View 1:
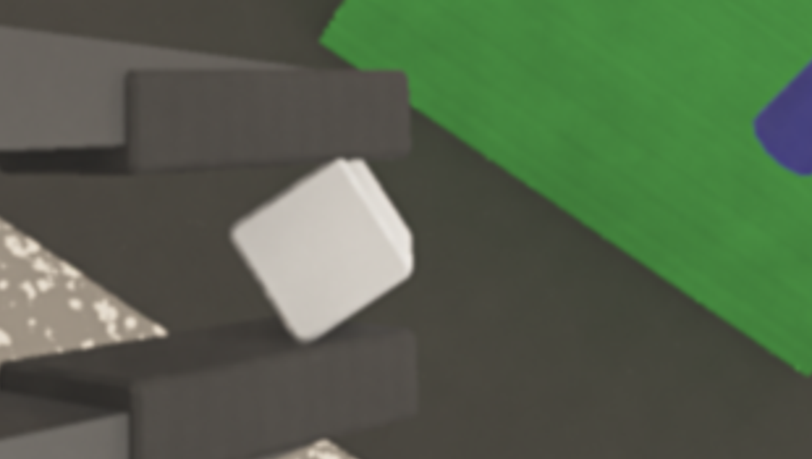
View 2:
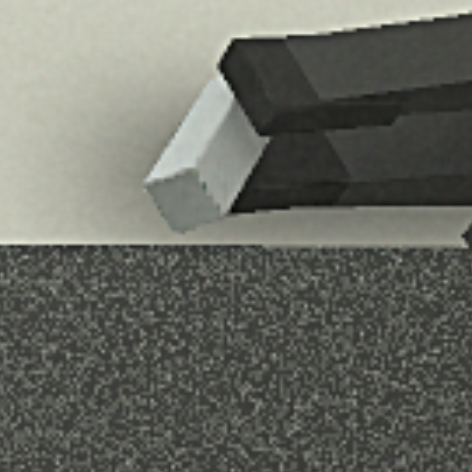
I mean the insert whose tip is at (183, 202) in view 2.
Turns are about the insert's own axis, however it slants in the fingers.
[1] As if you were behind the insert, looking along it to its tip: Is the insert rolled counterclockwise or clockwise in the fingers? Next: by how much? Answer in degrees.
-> 32 deg counterclockwise
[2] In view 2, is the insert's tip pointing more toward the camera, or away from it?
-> toward
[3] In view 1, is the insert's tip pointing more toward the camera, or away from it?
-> away
